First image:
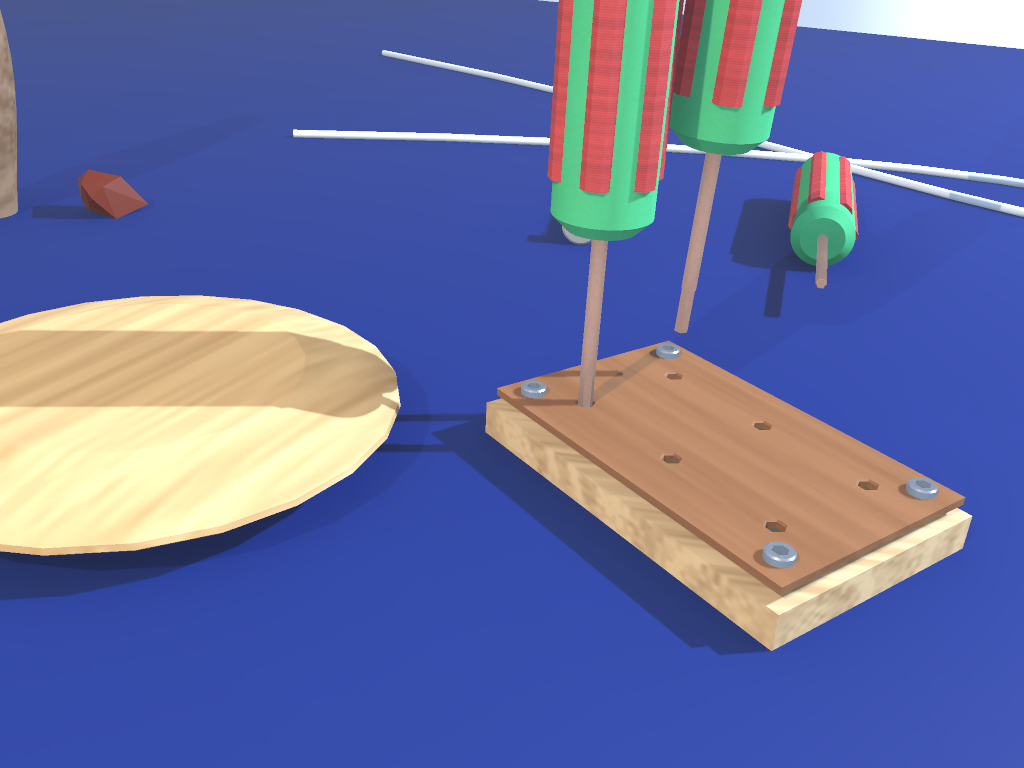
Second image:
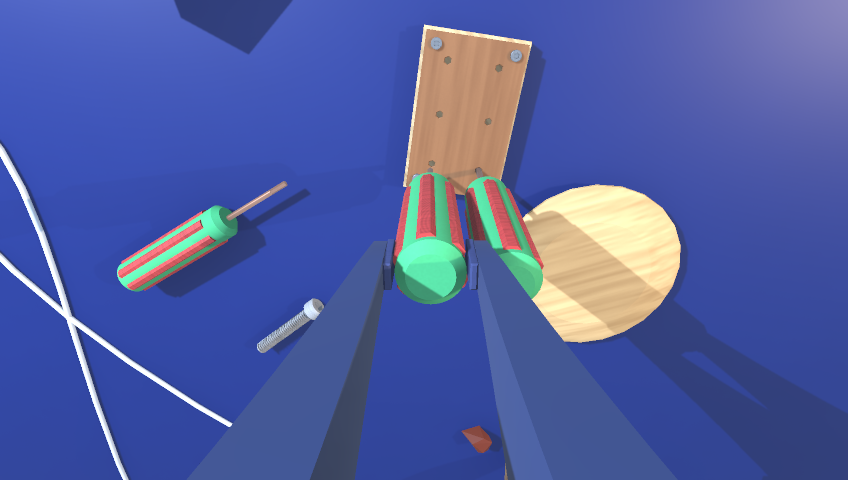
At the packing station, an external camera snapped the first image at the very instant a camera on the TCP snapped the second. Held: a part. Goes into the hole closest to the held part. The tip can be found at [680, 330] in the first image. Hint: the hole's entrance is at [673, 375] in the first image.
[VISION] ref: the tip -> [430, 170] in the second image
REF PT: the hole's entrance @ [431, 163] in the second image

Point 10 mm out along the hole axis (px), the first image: [679, 334]
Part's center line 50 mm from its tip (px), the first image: [724, 99]
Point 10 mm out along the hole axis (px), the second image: [431, 169]
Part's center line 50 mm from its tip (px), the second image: [430, 199]
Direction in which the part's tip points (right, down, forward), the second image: [0.01, -0.38, 0.93]
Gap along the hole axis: 10.5 mm
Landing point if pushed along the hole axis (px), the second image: [430, 164]
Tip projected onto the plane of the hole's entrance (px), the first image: [675, 374]

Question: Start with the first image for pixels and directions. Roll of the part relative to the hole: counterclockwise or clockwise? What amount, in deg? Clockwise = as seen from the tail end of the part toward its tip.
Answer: Can't tell exactly from this view: somewhere between 9° clockwise and 23° counterclockwise. I'd look again from closer, or from another side.

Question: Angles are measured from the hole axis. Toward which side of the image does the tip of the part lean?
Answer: Left
